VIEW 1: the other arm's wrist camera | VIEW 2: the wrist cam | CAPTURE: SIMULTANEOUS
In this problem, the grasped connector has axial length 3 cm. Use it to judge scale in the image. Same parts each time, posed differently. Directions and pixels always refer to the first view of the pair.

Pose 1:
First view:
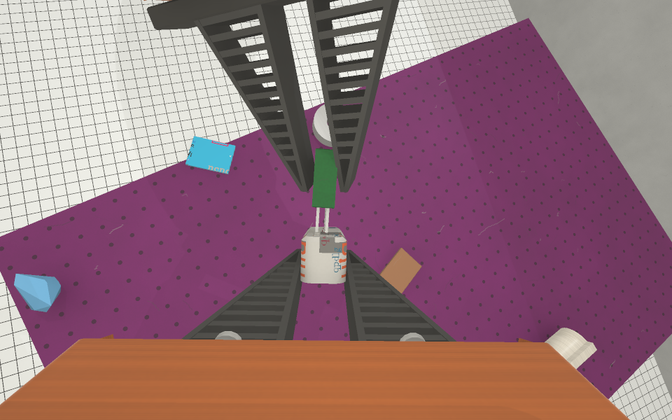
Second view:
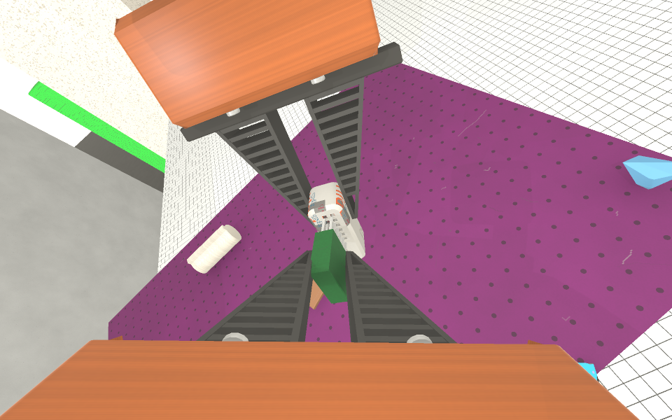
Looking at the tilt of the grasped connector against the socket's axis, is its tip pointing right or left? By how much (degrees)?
2° left

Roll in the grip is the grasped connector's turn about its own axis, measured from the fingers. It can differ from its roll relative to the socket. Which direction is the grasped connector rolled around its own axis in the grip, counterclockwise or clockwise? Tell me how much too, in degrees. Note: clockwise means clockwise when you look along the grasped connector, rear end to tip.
23° counterclockwise

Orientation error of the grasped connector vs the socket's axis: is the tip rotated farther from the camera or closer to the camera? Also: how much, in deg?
5° farther
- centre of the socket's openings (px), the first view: [321, 233]

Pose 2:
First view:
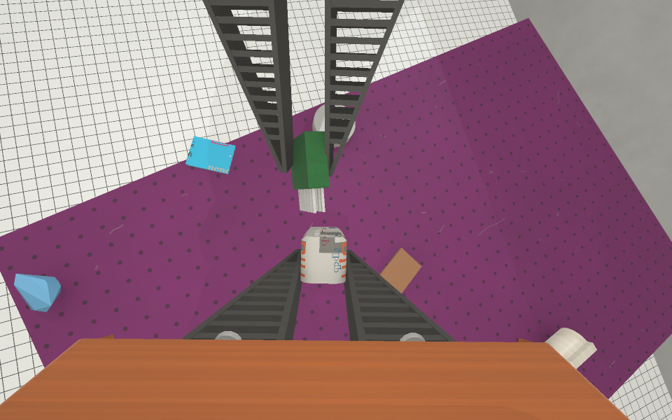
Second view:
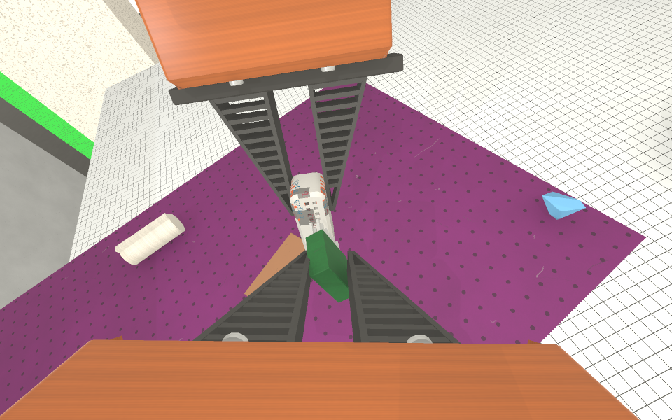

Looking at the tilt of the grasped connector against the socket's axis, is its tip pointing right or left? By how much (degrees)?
6° right

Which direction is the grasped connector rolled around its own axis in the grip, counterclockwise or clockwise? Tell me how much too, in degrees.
30° counterclockwise

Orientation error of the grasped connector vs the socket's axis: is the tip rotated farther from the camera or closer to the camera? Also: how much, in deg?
3° farther
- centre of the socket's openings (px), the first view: [321, 233]

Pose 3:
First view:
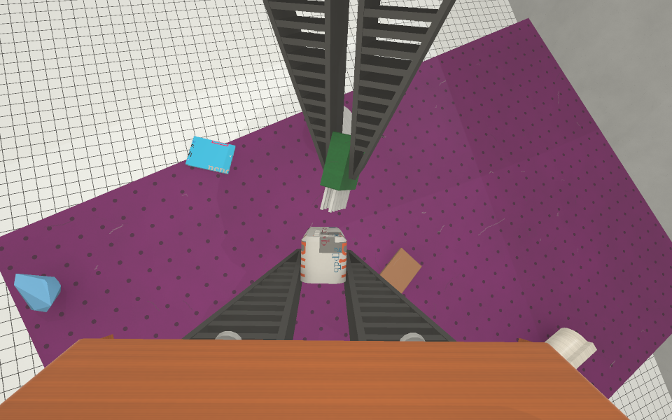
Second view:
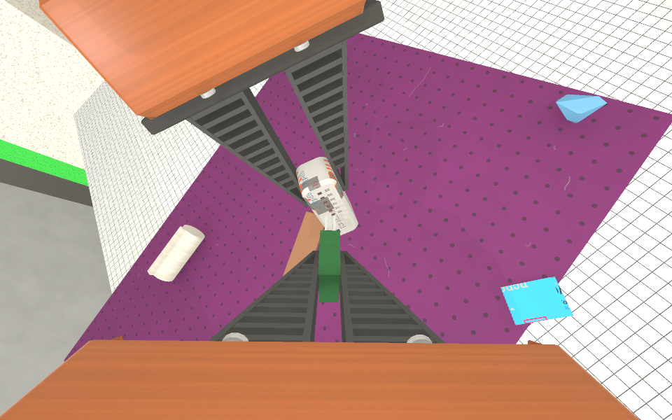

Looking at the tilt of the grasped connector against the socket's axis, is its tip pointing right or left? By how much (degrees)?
12° left

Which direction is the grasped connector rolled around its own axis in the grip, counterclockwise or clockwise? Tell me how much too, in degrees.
0°

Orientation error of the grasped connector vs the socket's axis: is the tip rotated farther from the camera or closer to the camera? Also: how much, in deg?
9° farther
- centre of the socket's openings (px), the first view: [321, 233]

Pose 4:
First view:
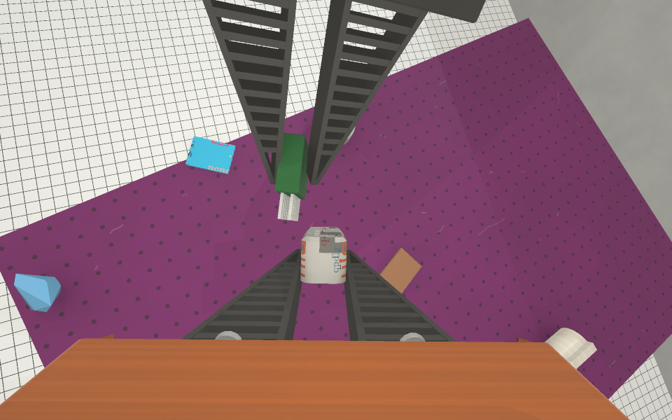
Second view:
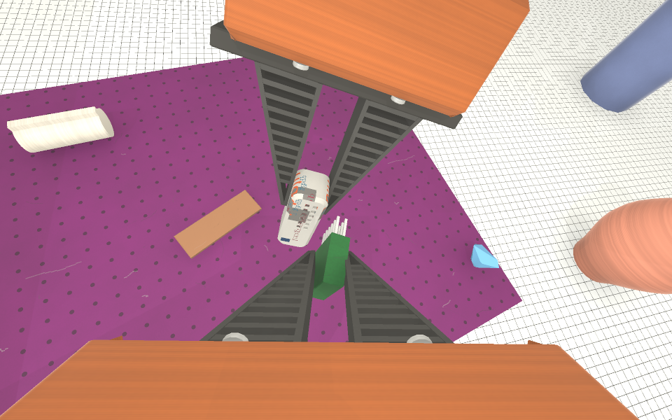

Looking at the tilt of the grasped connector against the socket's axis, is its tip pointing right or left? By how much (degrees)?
5° left

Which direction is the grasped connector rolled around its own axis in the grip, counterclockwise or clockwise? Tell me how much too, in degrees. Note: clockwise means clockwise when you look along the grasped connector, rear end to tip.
19° clockwise

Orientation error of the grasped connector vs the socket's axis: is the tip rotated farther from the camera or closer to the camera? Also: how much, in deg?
4° closer
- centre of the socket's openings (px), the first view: [321, 233]

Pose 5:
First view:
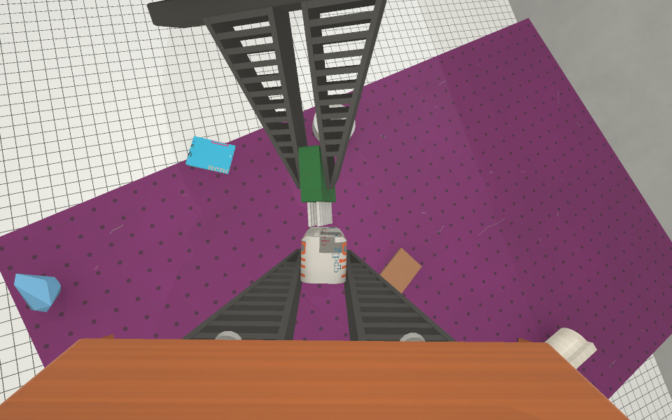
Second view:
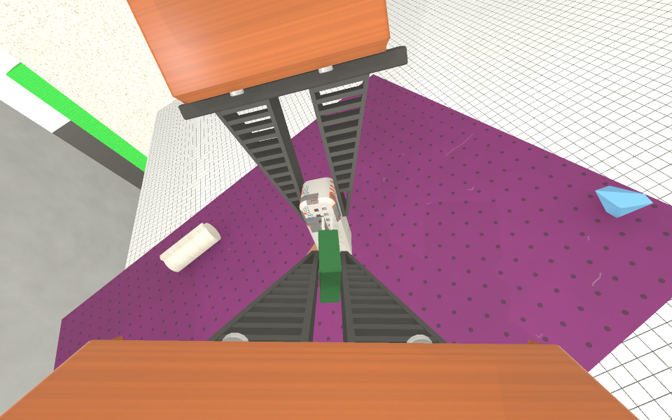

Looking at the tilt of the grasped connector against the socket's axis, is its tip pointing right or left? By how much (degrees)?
5° right

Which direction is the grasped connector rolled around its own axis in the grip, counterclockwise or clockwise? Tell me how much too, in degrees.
0°

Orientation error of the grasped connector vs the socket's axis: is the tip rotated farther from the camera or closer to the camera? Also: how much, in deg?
2° closer
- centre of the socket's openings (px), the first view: [321, 233]
